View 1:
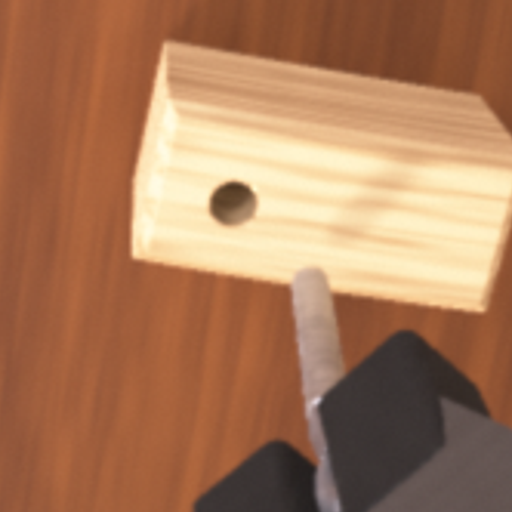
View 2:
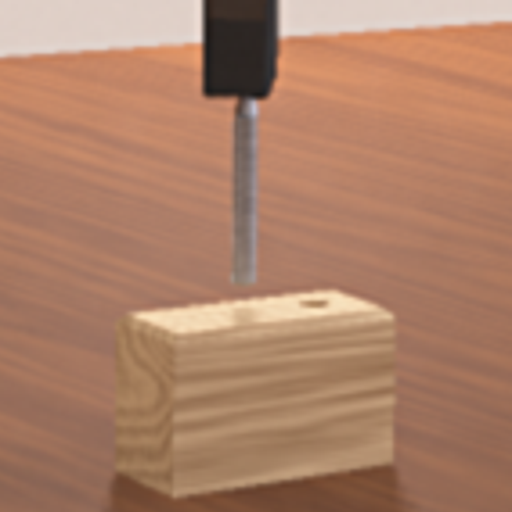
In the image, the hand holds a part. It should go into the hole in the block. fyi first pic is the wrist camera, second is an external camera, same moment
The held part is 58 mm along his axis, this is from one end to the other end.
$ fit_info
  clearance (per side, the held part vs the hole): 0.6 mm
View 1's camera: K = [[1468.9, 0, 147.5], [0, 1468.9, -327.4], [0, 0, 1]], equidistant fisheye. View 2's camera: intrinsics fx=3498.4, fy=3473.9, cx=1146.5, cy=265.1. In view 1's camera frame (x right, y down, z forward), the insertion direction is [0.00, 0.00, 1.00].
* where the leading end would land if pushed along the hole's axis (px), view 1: [306, 269]
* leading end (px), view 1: [309, 280]
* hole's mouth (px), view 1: [234, 204]
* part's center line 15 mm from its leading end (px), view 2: [245, 187]

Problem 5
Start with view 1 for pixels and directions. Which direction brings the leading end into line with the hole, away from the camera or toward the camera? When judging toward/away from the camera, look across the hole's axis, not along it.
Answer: toward
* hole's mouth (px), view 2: [314, 303]
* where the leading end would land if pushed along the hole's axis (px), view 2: [243, 302]

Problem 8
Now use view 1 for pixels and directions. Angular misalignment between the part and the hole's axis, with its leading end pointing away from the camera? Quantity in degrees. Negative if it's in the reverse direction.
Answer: -2

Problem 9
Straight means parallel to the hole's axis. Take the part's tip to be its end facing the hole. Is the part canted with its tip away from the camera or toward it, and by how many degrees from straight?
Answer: Tip toward the camera, 2°
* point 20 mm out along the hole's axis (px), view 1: [247, 285]
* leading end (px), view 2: [243, 284]
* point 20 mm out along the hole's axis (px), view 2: [315, 176]

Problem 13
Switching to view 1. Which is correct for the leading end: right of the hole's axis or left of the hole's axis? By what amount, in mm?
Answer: 5.7 mm right

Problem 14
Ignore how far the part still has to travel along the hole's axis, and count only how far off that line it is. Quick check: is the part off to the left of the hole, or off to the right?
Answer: It's off to the right.
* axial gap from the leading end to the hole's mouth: 2.9 mm

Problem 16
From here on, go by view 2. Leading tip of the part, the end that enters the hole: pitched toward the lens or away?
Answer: Toward the lens
